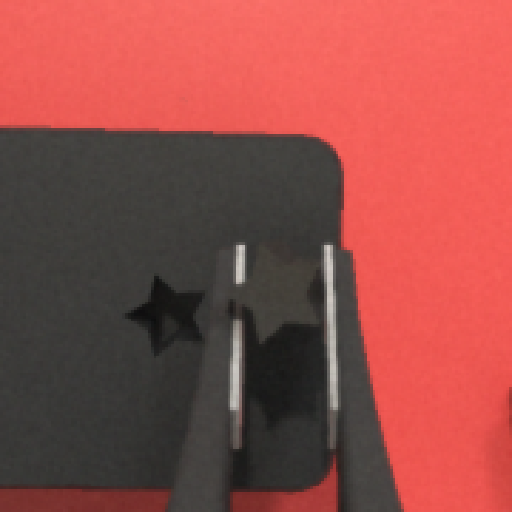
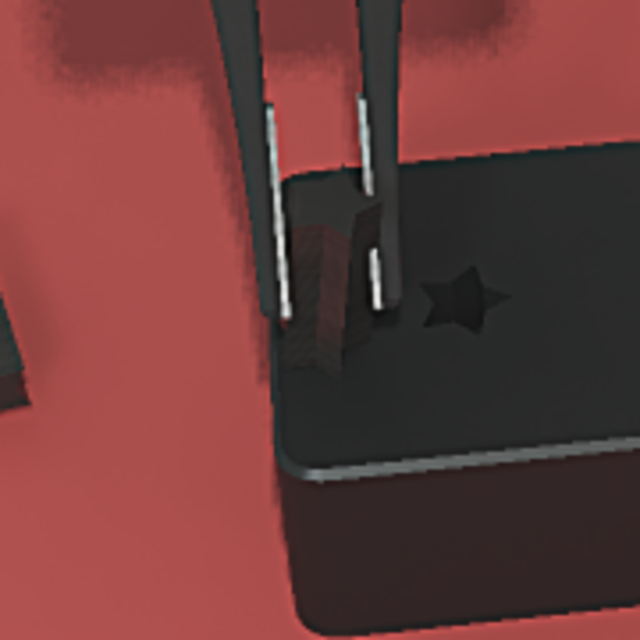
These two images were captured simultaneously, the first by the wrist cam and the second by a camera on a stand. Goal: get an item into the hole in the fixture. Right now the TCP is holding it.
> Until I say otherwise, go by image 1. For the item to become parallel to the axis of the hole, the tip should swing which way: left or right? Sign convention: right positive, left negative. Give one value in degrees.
-7

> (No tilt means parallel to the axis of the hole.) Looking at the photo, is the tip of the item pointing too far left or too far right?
It's pointing too far right.

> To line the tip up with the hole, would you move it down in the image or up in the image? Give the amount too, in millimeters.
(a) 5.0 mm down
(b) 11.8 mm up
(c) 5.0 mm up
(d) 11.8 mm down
a

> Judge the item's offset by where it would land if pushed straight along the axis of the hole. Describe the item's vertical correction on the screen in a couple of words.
Move it down

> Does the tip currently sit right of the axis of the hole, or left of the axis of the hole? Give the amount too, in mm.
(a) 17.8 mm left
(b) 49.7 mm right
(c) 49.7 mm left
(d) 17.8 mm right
d

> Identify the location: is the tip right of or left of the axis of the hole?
Right

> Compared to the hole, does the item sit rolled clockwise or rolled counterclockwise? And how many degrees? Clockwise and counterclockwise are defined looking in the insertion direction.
Counterclockwise, 1°

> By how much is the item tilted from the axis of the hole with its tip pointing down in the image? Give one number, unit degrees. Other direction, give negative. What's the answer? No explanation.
+4

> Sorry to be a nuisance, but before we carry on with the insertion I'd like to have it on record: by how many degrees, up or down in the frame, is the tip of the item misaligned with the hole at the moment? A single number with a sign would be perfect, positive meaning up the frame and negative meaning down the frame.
-4°
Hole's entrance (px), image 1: (168,316)
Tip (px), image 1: (295,281)
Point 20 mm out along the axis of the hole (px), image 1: (155,342)
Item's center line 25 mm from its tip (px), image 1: (278,292)
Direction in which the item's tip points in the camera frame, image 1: [0.09, -0.05, 0.99]
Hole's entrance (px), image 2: (461,301)
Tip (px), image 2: (321,343)
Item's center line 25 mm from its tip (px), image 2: (330,216)
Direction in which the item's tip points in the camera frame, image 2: [-0.15, 0.70, 0.70]
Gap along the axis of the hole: 0.9 mm
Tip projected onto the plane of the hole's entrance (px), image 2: (321,348)
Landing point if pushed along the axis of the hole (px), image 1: (295,280)

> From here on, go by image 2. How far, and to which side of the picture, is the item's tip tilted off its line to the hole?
7° to the left

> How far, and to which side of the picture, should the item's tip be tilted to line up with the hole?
7° to the right
